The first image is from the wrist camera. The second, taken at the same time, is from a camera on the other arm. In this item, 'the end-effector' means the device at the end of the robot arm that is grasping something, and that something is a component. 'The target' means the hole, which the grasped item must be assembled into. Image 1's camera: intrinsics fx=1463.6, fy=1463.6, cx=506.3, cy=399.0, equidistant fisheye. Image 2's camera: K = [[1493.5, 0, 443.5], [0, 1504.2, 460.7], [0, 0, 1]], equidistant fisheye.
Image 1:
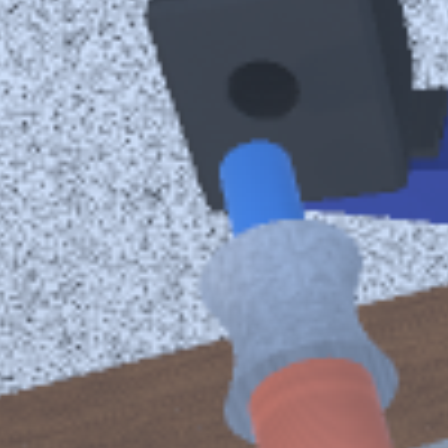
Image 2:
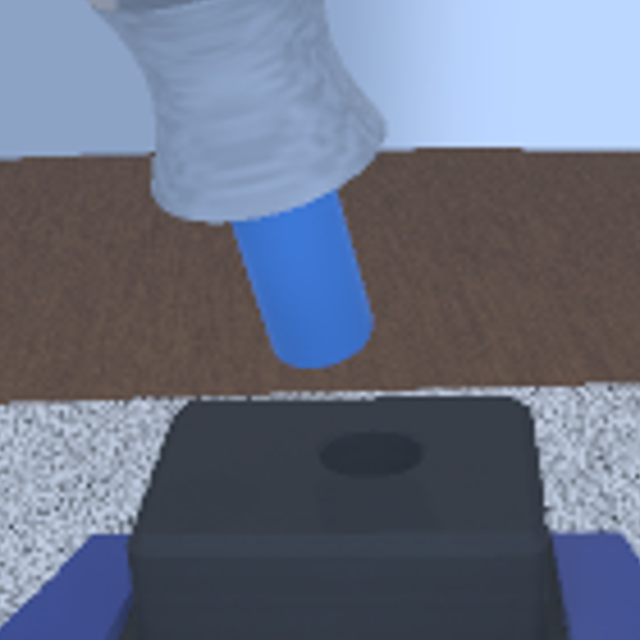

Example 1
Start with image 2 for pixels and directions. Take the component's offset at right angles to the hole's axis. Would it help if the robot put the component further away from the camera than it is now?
No
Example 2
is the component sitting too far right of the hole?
no
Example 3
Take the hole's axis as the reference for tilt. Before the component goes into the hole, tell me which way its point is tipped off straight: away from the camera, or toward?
Away
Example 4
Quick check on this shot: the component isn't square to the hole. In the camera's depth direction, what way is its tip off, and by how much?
Away from the camera, 13.3°
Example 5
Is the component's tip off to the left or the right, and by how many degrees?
The right, 11.9°
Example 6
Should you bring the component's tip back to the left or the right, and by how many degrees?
The left, 11.9°
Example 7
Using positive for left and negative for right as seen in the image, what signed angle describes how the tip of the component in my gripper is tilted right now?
-11.9°
